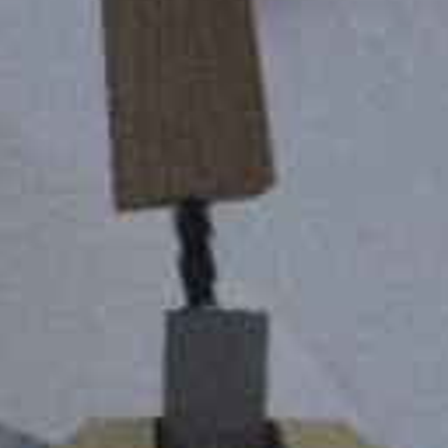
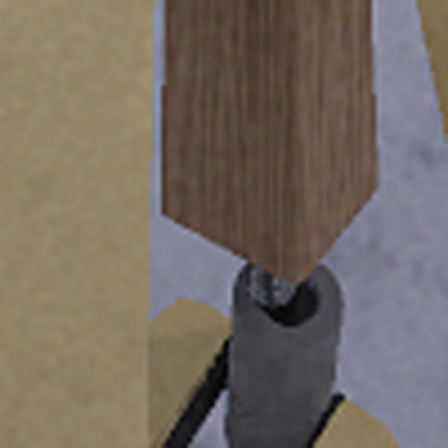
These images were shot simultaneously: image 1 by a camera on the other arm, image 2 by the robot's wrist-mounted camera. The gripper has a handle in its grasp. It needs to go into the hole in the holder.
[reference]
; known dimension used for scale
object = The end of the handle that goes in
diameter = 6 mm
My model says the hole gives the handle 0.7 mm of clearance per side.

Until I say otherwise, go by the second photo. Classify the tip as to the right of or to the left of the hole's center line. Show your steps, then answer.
Tip at [271, 288], hole at [288, 297]
Gap along the axis ≈ 0.5 mm
Pushed straight in, it lands at [271, 291]
Its miss has a component of 16.9 px to the left
Scale that way ≈ 8.02 px/mm
Offset = 16.9 / 8.02 = 2.1 mm
Final answer: Left
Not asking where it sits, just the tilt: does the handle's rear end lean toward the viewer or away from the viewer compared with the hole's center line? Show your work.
If it were straight, the handle would be seen about 38° from end-on
It's seen about 44° from end-on
Its rear end leans 44 - 38 = 6° away from the viewer, so its tip points toward the viewer
Final answer: Away
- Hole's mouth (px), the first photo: [216, 311]
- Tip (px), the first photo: [201, 308]
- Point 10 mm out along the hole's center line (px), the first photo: [218, 236]
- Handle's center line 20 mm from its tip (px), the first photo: [186, 156]
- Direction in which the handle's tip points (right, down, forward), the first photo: [0.10, 0.99, 0.09]
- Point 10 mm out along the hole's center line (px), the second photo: [293, 242]
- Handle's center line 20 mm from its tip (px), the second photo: [270, 160]
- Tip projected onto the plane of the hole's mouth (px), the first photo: [201, 311]
